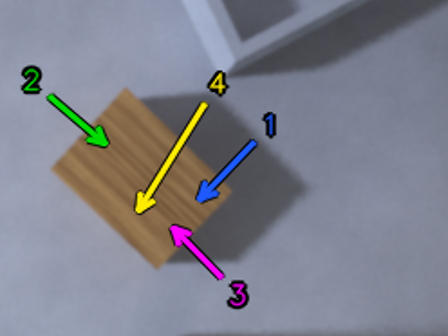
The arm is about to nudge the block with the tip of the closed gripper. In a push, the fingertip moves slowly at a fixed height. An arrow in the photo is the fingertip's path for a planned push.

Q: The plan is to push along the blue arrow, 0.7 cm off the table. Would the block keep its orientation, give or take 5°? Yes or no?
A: No
